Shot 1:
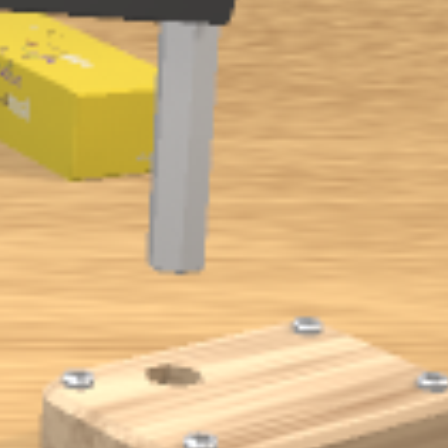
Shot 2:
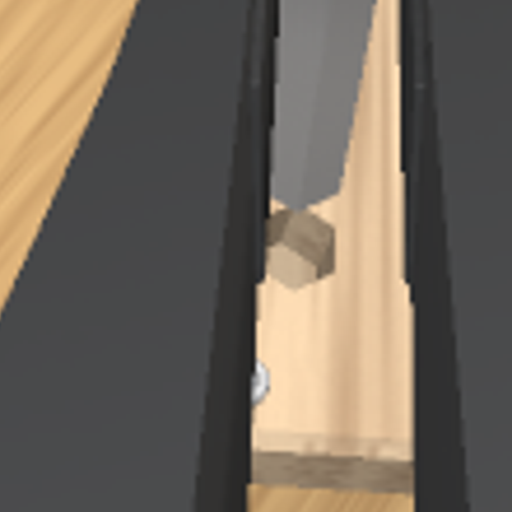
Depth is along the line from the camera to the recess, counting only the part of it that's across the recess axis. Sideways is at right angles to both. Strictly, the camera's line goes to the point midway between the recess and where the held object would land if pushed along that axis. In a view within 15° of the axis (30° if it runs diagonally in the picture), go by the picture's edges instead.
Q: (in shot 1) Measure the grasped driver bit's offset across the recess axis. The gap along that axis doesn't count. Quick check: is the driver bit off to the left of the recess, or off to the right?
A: It's off to the left.

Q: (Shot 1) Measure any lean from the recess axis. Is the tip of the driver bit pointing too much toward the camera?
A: Yes

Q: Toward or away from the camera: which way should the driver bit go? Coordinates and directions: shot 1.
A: Toward the camera
